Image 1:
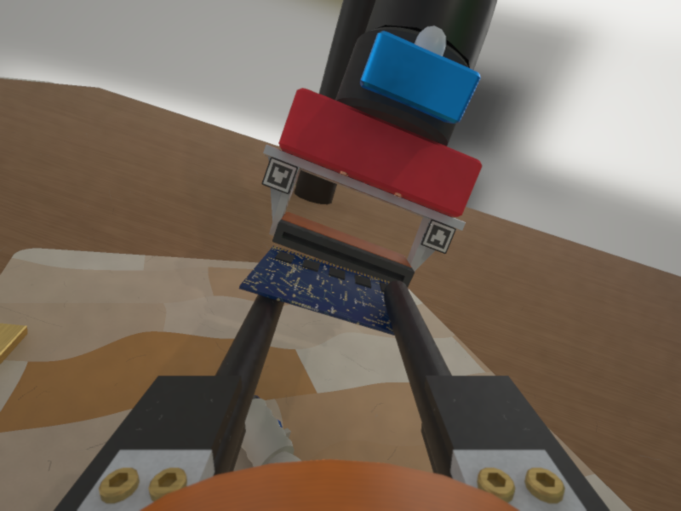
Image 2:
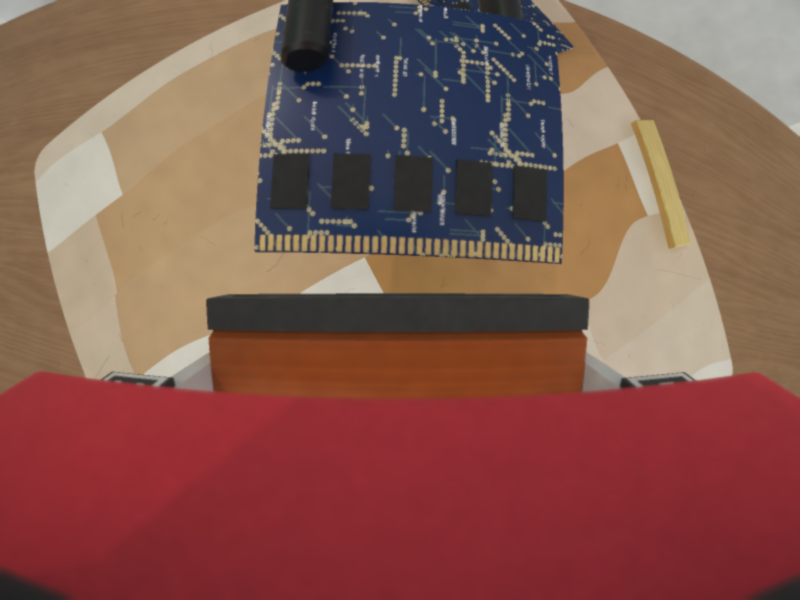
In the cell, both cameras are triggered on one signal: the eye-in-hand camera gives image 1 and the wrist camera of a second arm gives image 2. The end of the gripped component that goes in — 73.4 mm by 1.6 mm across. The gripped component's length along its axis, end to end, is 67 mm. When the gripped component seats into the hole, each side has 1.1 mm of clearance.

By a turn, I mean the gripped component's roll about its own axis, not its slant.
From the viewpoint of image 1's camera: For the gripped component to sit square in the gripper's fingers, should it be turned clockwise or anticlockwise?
Anticlockwise
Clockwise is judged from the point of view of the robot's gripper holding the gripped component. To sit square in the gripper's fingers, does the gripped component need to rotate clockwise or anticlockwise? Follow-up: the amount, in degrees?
Anticlockwise, 17°
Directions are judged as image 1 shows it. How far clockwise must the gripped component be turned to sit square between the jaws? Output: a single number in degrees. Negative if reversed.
-17
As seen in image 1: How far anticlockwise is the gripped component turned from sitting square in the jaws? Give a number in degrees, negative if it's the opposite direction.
-17
